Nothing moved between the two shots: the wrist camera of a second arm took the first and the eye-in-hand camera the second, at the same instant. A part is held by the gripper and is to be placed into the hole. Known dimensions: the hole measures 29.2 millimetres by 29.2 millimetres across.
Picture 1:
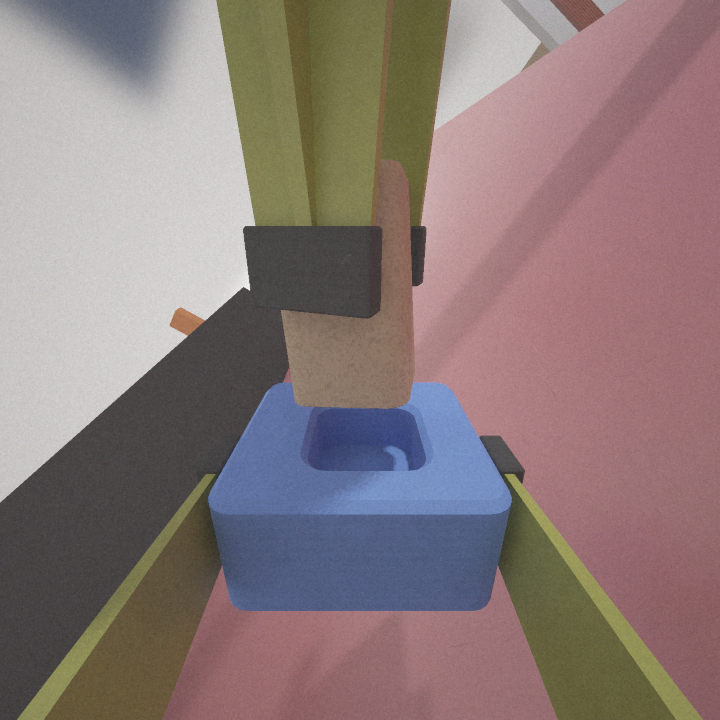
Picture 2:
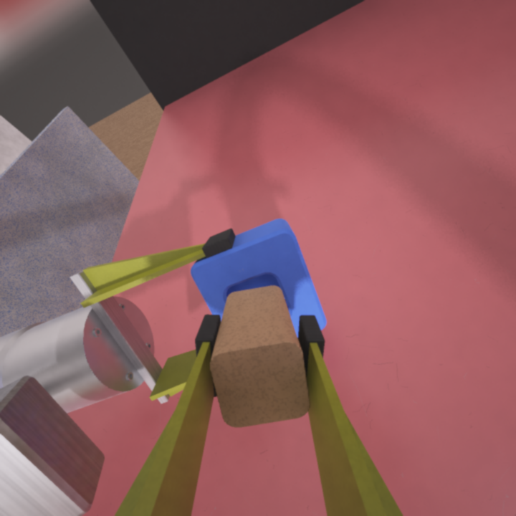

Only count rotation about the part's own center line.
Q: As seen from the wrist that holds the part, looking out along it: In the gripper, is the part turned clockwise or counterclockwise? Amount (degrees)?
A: Counterclockwise, 9.8°

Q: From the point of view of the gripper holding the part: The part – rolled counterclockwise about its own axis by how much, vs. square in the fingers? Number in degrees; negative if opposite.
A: 9.8

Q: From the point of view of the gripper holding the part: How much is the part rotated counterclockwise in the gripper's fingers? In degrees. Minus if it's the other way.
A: 9.8

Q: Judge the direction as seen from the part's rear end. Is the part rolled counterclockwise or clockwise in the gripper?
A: Counterclockwise

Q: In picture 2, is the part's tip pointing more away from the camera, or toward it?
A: Away
